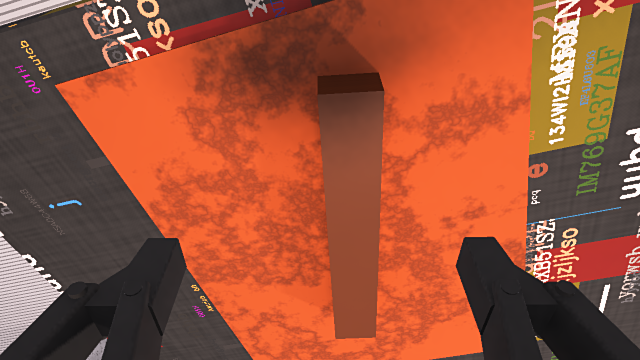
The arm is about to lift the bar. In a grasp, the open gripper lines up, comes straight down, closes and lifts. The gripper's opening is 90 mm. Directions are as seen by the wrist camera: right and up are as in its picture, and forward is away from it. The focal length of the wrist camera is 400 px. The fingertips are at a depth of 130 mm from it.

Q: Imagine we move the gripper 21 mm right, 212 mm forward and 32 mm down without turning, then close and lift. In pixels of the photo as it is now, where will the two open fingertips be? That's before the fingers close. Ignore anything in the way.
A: (292, 245) and (397, 244)

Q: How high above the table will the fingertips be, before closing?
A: 12 mm

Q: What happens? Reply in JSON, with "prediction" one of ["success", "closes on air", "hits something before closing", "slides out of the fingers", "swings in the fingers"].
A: {"prediction": "success"}

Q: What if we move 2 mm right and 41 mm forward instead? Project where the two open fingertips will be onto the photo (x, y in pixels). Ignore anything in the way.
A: (219, 235) and (429, 235)

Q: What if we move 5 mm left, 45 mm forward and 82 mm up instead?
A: (206, 46) and (411, 45)

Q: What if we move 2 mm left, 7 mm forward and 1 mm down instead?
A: (185, 251) and (446, 250)

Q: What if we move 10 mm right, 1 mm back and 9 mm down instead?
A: (212, 282) and (492, 282)

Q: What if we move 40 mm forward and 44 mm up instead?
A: (215, 131) and (426, 131)

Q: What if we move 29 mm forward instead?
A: (208, 239) and (433, 239)

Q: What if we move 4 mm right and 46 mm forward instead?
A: (227, 234) and (432, 233)

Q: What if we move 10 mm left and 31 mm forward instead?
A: (183, 239) and (406, 238)
